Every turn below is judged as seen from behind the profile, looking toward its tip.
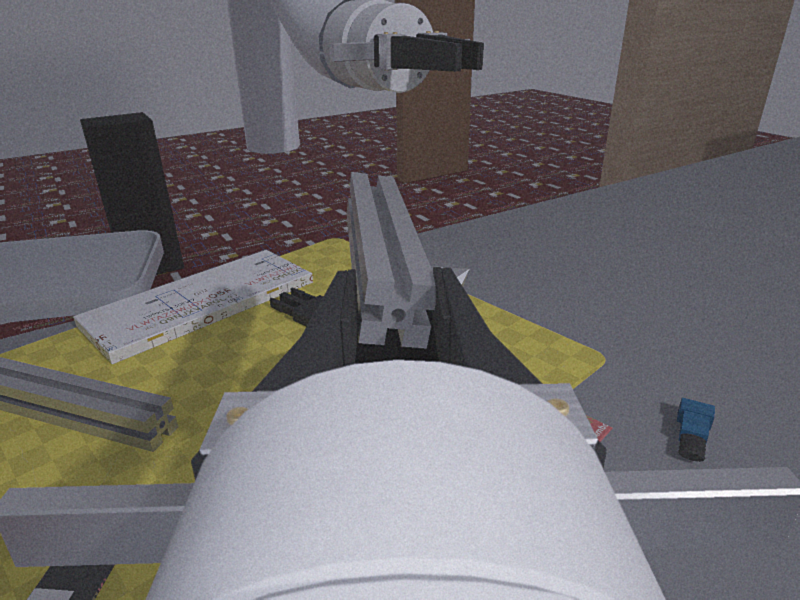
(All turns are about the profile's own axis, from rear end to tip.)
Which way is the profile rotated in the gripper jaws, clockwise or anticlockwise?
clockwise
